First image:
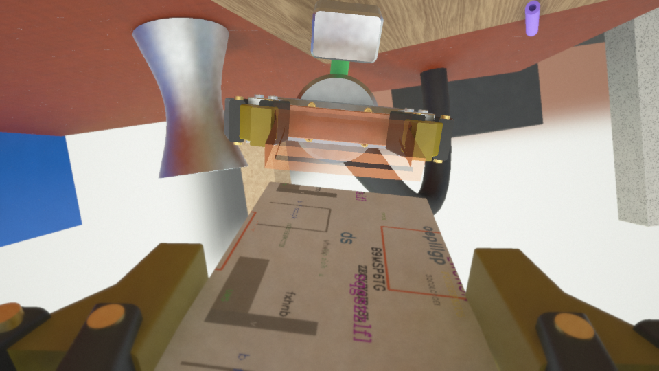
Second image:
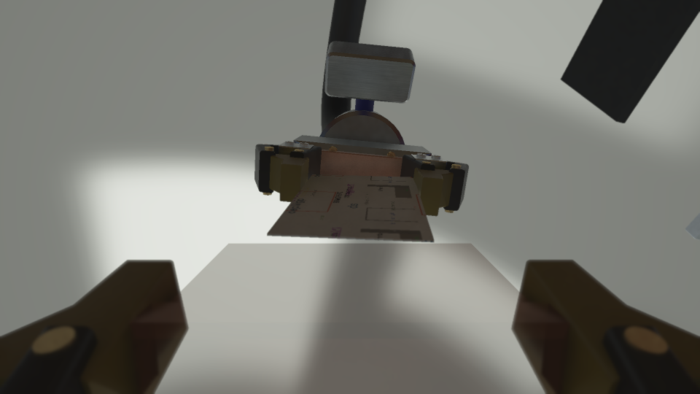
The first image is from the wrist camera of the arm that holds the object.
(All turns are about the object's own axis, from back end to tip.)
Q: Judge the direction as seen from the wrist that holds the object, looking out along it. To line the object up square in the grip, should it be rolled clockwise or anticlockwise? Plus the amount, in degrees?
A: 4.7 degrees anticlockwise

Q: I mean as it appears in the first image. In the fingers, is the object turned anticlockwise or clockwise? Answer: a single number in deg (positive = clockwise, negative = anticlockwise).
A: +4.7

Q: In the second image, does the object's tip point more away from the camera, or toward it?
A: toward

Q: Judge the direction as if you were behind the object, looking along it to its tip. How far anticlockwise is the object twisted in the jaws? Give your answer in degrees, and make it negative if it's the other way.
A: -4.7

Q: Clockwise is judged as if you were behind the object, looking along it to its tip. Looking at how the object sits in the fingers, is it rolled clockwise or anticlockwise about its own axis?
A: clockwise
